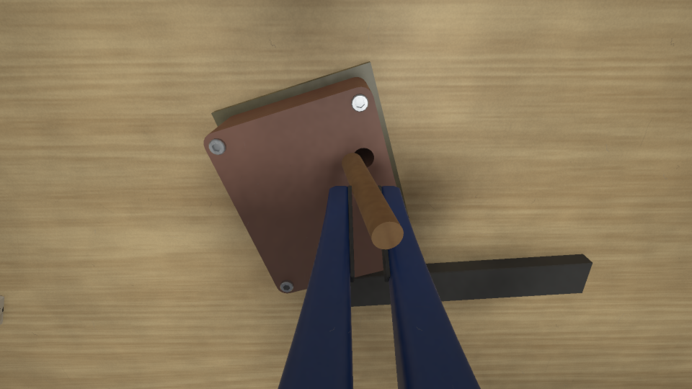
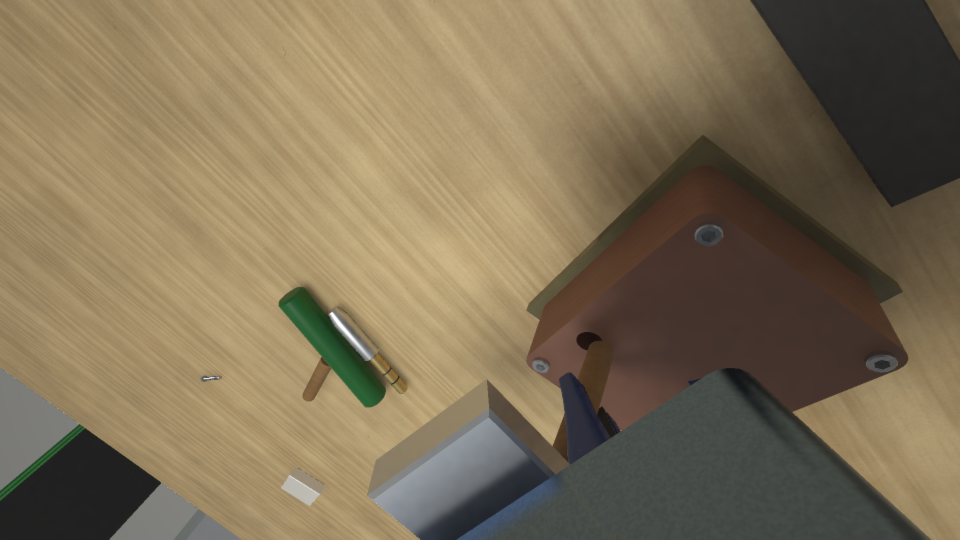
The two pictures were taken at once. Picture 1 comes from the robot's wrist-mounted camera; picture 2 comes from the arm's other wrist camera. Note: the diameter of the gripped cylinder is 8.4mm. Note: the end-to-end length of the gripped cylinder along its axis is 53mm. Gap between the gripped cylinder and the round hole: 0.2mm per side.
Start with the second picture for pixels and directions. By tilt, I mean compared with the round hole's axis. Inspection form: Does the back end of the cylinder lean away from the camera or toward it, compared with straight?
The back end leans 5° toward the camera.

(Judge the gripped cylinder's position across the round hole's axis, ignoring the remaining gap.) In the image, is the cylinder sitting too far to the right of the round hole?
Yes

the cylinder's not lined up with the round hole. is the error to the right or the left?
to the right

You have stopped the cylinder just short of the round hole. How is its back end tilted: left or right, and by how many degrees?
Left, 6°

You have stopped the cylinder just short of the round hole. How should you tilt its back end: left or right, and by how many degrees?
Right, 6°

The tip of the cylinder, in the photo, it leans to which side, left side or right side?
right

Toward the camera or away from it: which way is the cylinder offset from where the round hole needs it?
Away

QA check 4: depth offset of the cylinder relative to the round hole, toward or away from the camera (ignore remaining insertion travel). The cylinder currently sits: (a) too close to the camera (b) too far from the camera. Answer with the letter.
b
